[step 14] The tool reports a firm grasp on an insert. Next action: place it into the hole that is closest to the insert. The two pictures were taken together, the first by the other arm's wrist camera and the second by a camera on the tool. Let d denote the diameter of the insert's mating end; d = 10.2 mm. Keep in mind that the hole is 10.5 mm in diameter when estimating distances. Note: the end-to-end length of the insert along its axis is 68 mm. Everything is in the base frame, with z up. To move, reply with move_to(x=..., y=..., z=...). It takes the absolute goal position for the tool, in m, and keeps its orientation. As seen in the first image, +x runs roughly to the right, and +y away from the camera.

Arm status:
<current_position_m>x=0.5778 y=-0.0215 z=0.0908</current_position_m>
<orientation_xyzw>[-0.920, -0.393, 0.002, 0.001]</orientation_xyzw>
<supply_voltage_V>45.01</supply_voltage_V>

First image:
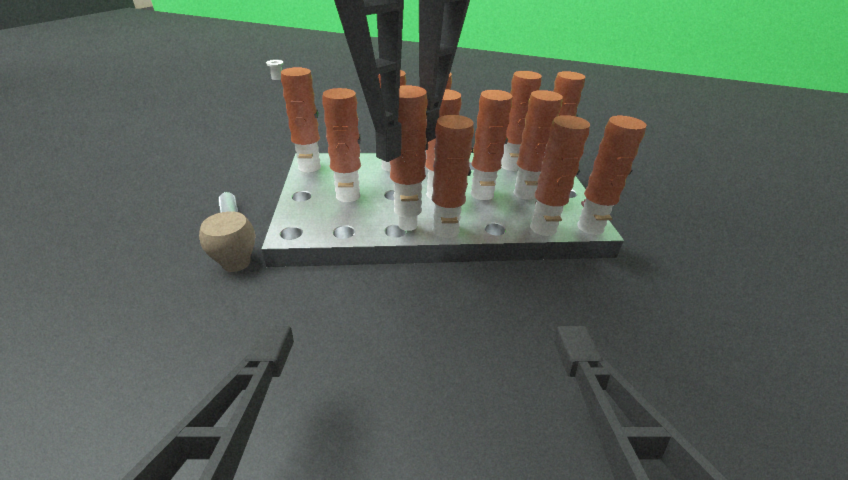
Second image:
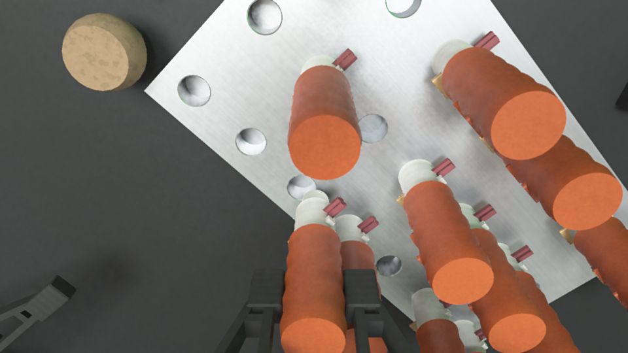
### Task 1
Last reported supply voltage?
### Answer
45.01 V
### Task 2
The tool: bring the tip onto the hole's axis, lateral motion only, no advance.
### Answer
move_to(x=0.5714, y=-0.0224, z=0.0908)
